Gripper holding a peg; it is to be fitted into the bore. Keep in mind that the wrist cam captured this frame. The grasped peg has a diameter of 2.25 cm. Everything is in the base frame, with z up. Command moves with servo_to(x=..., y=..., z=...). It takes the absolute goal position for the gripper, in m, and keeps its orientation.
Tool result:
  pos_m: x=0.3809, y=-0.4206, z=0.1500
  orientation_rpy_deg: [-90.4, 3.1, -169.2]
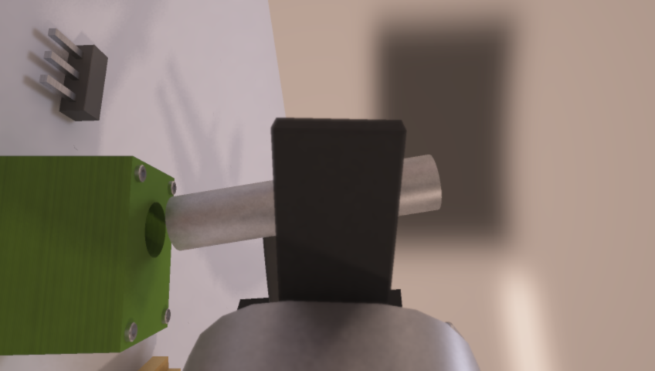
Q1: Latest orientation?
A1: [-90.4, 3.1, -169.2]
